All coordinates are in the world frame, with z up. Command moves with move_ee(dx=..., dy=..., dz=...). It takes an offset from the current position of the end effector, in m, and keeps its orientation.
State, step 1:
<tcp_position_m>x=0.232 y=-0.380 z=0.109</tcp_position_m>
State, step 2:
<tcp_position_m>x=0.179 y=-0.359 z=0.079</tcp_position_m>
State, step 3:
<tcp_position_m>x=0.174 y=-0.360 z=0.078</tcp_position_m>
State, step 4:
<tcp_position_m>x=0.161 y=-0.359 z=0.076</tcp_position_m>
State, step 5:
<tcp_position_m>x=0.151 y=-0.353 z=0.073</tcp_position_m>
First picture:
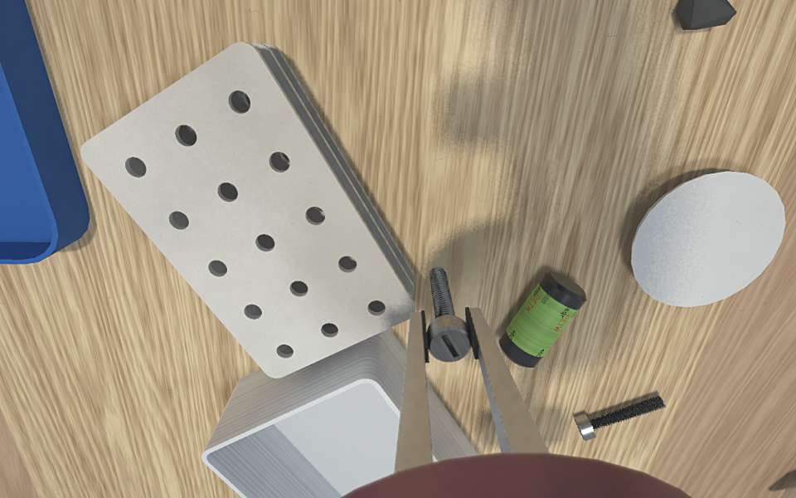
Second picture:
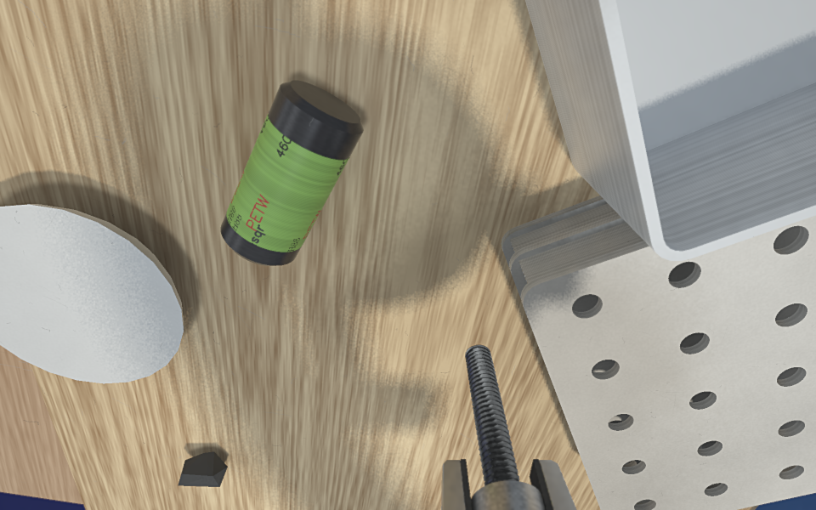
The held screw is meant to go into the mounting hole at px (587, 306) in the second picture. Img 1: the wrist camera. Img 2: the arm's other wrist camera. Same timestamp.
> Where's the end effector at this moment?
x=0.151 y=-0.353 z=0.073
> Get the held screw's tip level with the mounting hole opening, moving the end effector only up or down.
move_ee(dx=0.000, dy=0.000, dz=-0.001)
